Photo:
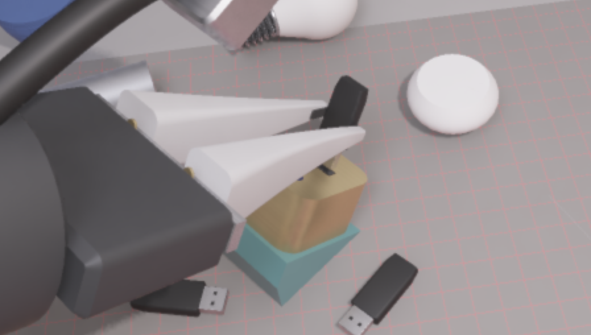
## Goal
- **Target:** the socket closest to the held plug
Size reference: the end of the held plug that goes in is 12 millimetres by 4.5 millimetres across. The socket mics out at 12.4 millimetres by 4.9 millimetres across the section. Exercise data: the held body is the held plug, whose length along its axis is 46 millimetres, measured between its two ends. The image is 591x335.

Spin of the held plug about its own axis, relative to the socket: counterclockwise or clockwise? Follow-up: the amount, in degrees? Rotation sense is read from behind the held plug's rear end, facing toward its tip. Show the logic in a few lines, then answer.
Across its tip, its midline runs from (315, 156) to (333, 169)
Matched to the socket, that would run from (315, 156) to (333, 169)
So it's rolled about 0°
Answer: 0 degrees
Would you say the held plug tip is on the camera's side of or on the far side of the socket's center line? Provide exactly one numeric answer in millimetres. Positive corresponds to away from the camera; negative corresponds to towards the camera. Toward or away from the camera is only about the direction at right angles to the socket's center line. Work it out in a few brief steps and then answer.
Tip at (324, 162), socket at (322, 167)
Gap along the axis ≈ 3.3 mm
Pushed straight in, it lands at (322, 168)
Its miss has a component of 1.1 px towards the camera
Scale that way ≈ 0.98 px/mm
Offset = 1.1 / 0.98 = 1.1 mm
Answer: -1.1
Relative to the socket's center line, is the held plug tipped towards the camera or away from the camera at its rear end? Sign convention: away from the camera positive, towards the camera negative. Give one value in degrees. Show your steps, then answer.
Tip at (324, 162)
30 mm back along its center line: (344, 111)
If it were straight, that would be at (344, 111)
The difference has a component of 0.0 px towards the camera
At about 0.88 px/mm, that's 0.0 / 0.88 = 0.0 mm
Its rear end leans asin(0.0 / 30) = 0° that way
Answer: 0
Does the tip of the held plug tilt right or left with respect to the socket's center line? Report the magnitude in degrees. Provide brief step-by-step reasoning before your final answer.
Tip at (324, 162)
30 mm back along its center line: (344, 111)
If it were straight, that would be at (344, 111)
The difference has a component of 0.1 px left
At about 2.08 px/mm, that's 0.1 / 2.08 = 0.0 mm
Its rear end leans asin(0.0 / 30) = 0° that way
Answer: 0 degrees
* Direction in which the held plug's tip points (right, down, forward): [-0.34, 0.87, 0.36]
